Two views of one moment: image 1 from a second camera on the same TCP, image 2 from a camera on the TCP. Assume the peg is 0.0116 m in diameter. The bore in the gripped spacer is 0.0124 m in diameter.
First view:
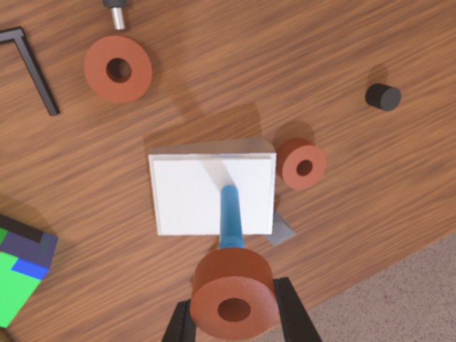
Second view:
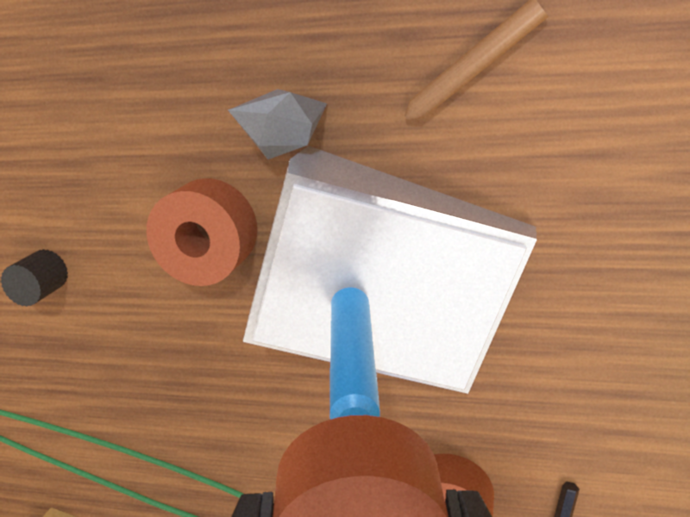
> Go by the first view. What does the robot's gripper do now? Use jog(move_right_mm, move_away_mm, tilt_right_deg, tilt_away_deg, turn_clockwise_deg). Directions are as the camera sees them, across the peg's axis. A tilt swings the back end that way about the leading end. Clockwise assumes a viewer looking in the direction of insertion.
jog(-0.1, -0.4, 1, 0, 0)

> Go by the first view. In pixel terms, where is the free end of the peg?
[231, 249]

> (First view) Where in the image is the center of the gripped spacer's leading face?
[233, 278]

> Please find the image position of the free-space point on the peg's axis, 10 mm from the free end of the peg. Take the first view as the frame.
[232, 263]

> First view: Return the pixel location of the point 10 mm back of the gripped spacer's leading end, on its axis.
[233, 296]

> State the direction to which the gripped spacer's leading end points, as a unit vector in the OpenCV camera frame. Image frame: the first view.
[-0.01, -0.43, 0.90]

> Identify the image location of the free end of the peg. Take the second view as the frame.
[355, 420]

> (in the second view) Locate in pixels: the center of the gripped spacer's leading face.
[357, 478]

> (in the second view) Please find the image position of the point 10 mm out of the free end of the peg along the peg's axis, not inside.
[356, 450]

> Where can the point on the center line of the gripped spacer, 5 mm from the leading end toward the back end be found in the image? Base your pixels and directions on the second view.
[358, 497]

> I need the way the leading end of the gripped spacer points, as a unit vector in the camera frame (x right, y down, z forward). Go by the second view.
[-0.03, -0.43, 0.90]

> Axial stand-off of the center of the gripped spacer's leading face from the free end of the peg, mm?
19 mm

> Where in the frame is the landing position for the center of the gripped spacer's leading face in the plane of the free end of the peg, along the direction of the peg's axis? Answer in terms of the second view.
[355, 419]

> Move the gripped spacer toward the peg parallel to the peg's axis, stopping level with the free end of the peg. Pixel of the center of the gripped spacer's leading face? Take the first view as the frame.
[232, 249]
